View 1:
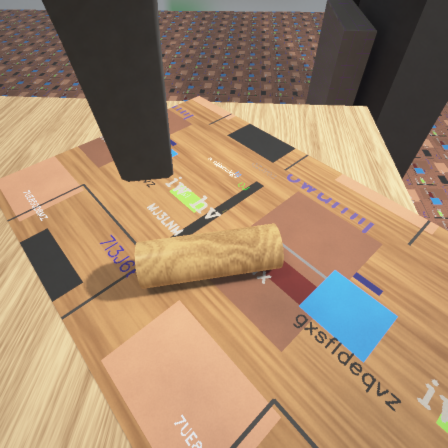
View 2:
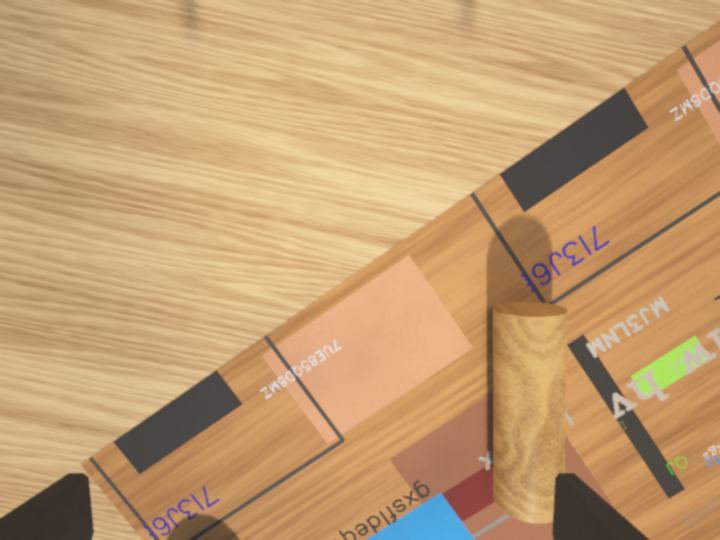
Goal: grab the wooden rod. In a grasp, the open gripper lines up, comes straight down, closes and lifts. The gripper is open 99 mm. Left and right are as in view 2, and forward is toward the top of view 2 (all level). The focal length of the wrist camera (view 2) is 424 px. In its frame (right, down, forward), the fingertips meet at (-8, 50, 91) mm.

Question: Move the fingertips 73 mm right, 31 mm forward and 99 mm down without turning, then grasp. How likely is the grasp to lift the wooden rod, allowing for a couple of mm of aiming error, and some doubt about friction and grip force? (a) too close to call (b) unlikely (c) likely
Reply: a

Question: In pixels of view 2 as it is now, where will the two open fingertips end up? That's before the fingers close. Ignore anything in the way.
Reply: (397, 288) and (627, 287)
